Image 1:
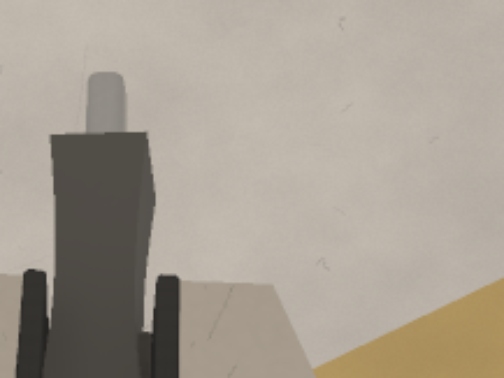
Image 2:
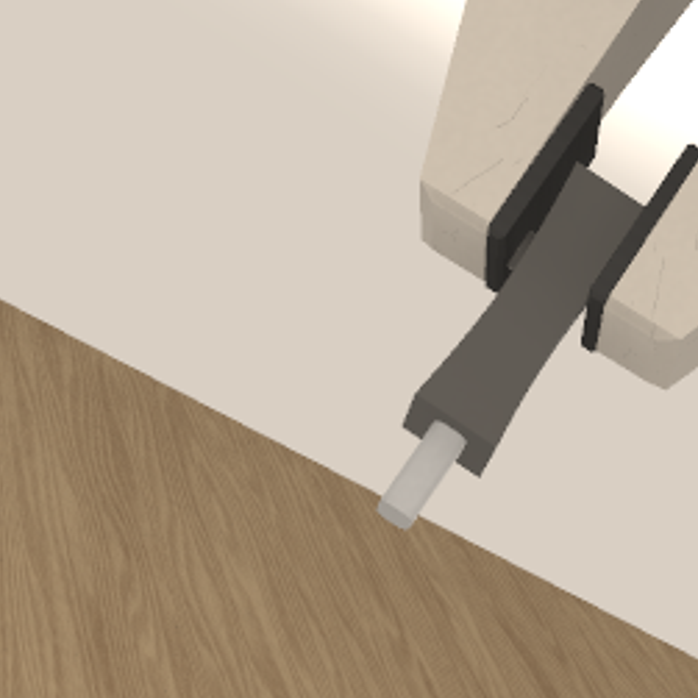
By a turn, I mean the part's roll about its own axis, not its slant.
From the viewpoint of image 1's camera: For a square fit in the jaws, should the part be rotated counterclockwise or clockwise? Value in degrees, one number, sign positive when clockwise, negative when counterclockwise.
+6.4
